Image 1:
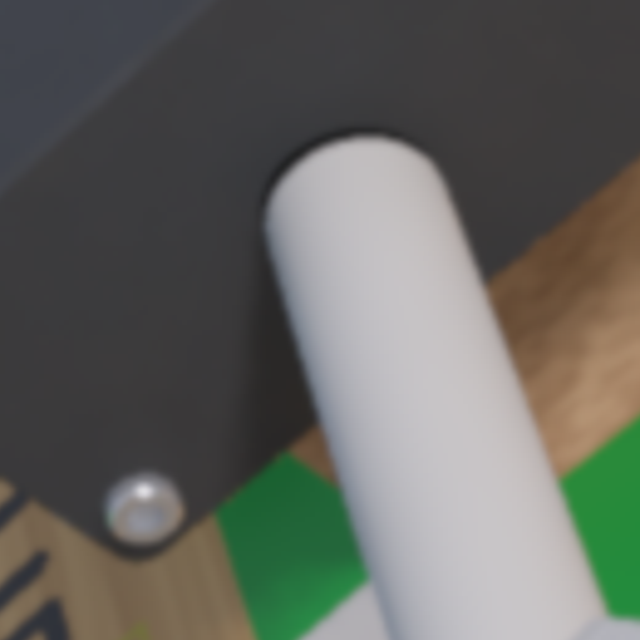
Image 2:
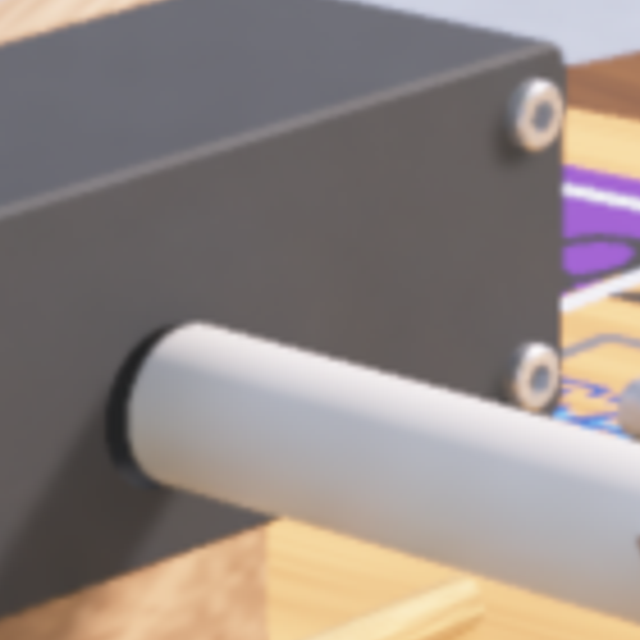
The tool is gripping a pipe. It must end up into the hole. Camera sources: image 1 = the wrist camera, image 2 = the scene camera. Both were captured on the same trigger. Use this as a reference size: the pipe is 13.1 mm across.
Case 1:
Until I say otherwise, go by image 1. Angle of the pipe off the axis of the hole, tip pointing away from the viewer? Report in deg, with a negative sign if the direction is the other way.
0
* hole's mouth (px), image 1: (352, 207)
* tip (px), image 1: (357, 217)
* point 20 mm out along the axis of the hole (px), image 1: (410, 378)
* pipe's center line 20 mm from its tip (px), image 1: (416, 390)
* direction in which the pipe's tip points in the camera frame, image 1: [-0.22, -0.65, 0.72]
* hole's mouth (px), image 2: (163, 407)
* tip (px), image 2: (186, 404)
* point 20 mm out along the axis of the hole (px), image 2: (340, 458)
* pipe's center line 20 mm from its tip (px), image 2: (364, 456)
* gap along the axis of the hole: 2.2 mm
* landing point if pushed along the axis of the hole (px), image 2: (167, 399)
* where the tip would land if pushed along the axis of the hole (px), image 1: (351, 199)
